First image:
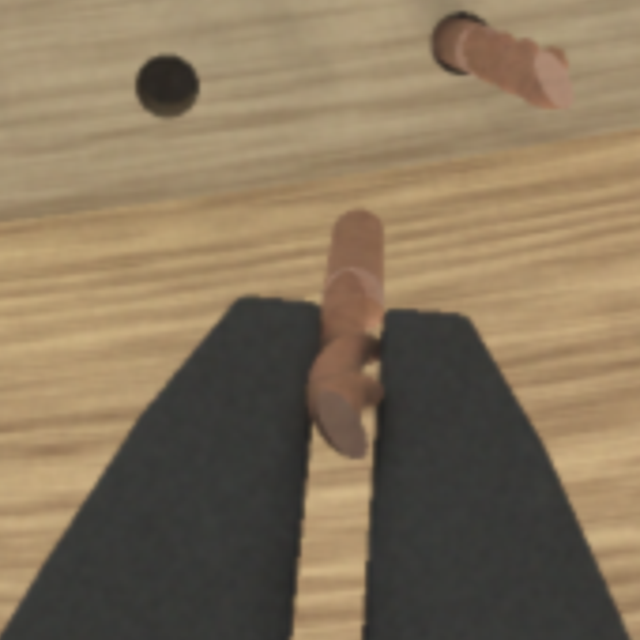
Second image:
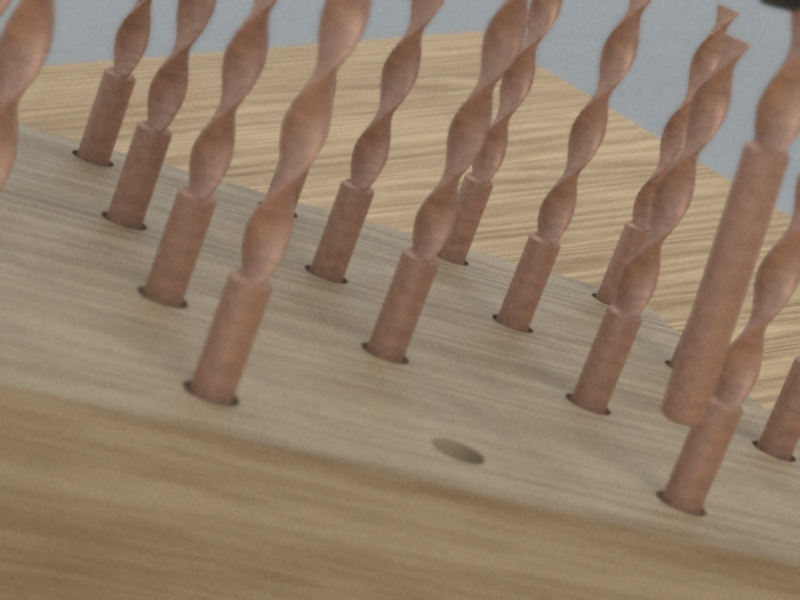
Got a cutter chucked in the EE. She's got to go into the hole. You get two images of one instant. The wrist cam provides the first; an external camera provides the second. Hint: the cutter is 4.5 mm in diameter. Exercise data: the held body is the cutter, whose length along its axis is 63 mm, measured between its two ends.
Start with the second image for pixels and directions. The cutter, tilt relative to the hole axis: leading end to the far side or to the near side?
far side

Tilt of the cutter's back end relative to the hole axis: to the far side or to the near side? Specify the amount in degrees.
near side, 3°

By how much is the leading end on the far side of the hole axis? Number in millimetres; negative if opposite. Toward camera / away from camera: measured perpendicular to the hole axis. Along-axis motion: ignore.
-5.2

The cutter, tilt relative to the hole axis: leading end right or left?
right
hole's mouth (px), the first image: (167, 86)
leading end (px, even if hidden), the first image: (358, 234)
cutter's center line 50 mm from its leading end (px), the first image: (347, 368)
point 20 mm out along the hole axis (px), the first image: (164, 104)
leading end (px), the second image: (680, 419)
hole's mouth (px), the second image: (458, 451)
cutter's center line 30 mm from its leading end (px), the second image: (773, 131)
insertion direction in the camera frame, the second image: [-0.34, 0.91, 0.24]
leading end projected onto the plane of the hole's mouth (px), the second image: (630, 539)
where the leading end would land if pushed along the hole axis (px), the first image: (346, 212)

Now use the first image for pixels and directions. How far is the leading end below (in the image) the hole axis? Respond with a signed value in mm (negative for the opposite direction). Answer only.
11.8

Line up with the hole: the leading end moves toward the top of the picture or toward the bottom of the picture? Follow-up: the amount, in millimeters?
up, 11.8 mm
